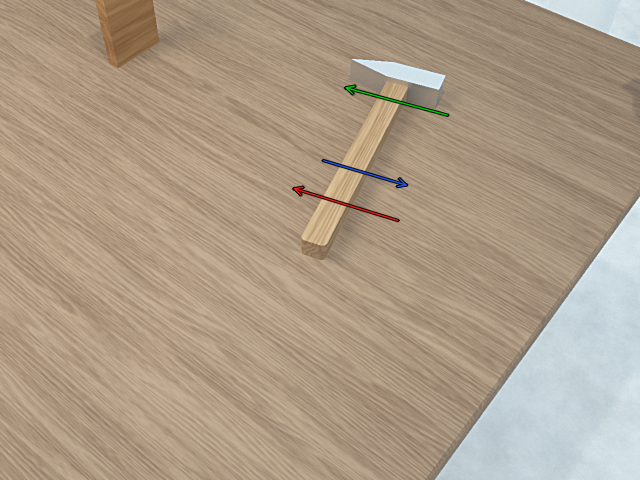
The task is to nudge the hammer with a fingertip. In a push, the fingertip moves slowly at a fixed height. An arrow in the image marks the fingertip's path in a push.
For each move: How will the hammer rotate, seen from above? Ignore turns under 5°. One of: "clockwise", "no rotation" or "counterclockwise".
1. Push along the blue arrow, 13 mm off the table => counterclockwise
